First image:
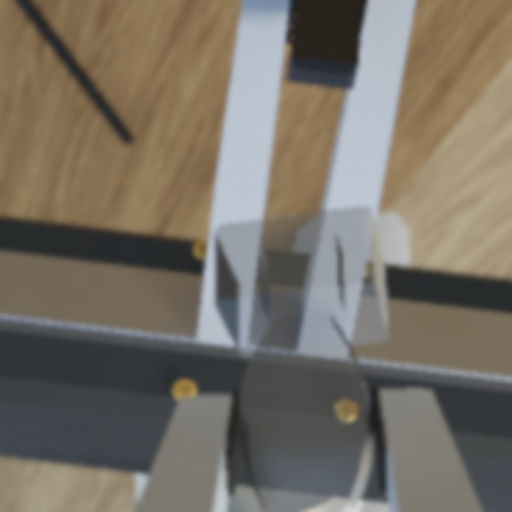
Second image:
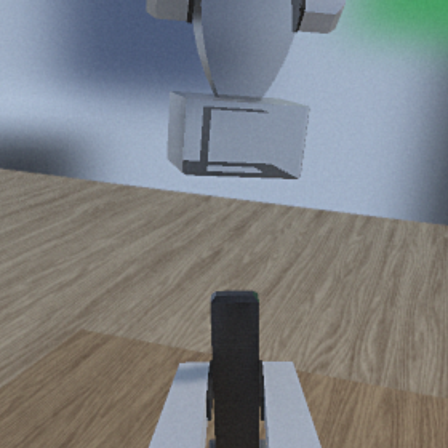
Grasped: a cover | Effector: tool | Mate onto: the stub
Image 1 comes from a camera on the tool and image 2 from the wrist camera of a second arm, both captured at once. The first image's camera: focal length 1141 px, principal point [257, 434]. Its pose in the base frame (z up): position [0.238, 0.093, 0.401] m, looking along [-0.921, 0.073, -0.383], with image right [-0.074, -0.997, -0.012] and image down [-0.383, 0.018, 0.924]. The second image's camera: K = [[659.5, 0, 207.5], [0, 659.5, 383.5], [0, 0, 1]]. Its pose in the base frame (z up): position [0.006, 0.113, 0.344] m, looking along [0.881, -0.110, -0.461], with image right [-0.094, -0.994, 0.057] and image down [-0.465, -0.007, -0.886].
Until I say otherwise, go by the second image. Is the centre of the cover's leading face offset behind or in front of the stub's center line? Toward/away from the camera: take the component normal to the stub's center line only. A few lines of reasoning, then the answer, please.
The second image: leading end at [231, 169], stub at [234, 293]
The first image: leading end at [301, 246], stub at [321, 79]
Let g be the gap along the axis, d the offset away from the second image's camera, and s the offset to the right in the second image
s ≈ -0.2 mm
In the second image it looks 19.9 mm out along the axis: 0.94 g + 0.33 d = 19.9
In the first image it looks 20.0 mm out along the axis: 0.76 g - 0.65 d + 0.02 s = 20.0
Solving: g = 22.7 mm, d = -4.3 mm
So: In front

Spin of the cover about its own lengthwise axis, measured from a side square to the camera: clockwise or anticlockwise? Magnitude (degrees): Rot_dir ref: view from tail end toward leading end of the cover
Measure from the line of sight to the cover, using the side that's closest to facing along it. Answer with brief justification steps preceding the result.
Across its leading end, its midline runs from [174, 166] to [286, 171]
Square to the camera, that would run from [173, 164] to [289, 174]
So it's rolled about 16° anticlockwise
So: 16° anticlockwise

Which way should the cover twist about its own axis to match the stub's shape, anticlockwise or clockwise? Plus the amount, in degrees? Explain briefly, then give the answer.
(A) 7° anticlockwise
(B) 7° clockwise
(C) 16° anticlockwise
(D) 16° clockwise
Across its leading end, its midline runs from [174, 166] to [286, 171]
Matched to the stub, that would run from [173, 164] to [289, 174]
So it's rolled about 16° anticlockwise
So: D

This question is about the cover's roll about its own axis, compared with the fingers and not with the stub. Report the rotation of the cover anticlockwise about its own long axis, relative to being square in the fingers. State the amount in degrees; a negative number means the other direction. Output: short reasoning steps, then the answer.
Across its leading end, its midline runs from [174, 166] to [286, 171]
Square in the fingers, that would run from [172, 165] to [288, 172]
So it's rolled about 9° anticlockwise
So: 9

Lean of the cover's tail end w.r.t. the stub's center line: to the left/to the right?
Right

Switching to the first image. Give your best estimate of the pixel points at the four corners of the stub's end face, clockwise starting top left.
[296, 69], [349, 75], [346, 89], [294, 83]

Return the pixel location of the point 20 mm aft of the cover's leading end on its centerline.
[305, 392]

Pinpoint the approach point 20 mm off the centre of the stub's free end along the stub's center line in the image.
[307, 209]

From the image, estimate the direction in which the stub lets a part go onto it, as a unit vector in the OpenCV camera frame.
[0.10, -0.92, 0.39]

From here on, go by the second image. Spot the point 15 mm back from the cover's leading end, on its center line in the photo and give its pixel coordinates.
[240, 66]

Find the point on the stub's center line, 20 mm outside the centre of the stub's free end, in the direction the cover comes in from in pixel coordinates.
[232, 180]

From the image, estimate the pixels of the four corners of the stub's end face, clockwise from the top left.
[216, 290], [252, 290], [253, 295], [215, 295]

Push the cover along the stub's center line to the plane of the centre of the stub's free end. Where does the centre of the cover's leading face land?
[233, 301]

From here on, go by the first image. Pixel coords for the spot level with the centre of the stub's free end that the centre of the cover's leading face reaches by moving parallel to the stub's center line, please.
[316, 101]

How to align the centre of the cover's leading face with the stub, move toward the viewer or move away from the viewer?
Toward
